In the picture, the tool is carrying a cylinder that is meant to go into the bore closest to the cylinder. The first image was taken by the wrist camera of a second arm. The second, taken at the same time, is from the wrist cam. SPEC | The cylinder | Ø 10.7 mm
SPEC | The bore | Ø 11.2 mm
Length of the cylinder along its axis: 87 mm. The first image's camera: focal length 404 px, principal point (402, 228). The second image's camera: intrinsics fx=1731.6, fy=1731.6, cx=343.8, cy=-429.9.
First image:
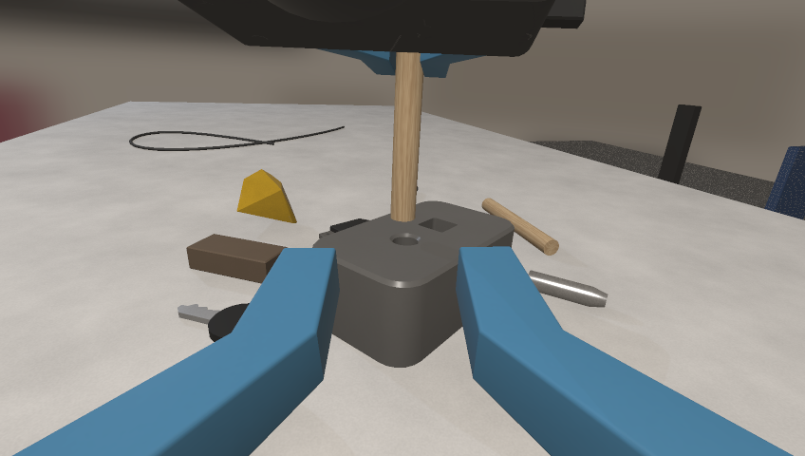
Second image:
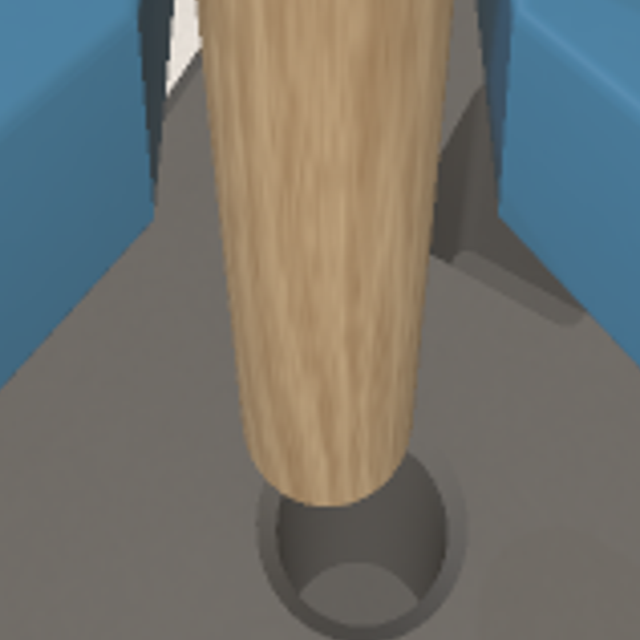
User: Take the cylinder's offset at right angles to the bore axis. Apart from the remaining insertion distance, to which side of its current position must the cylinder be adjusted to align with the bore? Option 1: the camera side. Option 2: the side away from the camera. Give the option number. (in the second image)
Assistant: 1

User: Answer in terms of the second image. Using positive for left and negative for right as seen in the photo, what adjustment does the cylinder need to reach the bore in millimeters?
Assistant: -2.3 mm
